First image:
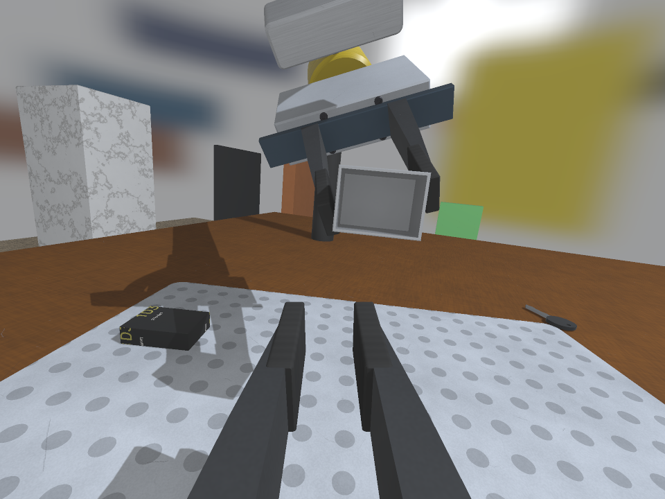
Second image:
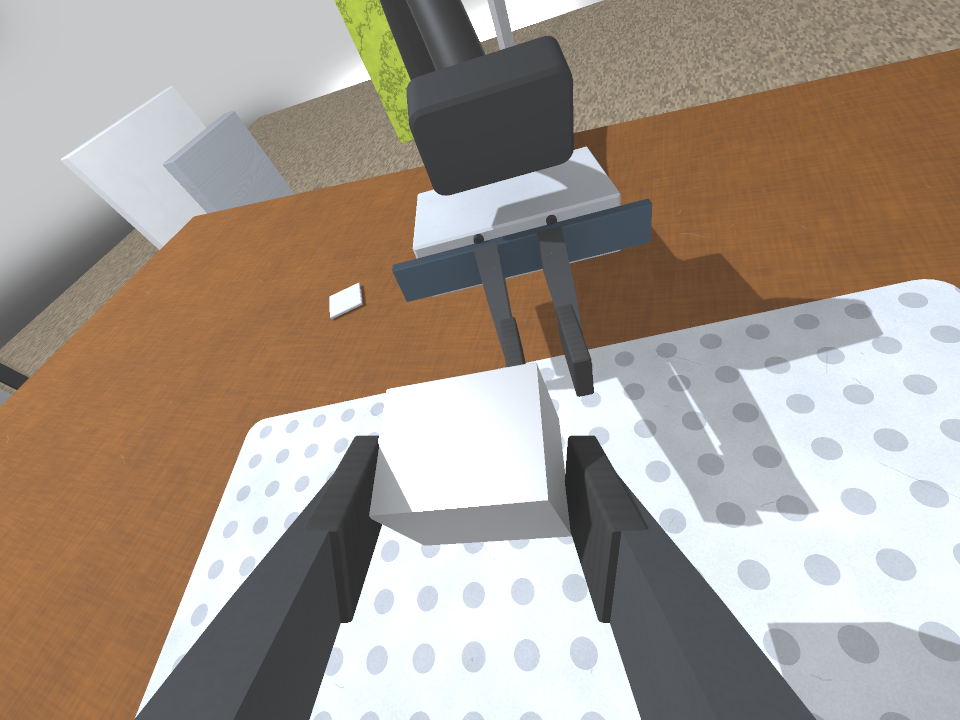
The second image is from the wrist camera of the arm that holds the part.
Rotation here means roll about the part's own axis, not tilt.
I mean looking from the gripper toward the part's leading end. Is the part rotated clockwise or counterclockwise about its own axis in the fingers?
counterclockwise
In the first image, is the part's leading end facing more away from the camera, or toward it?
toward
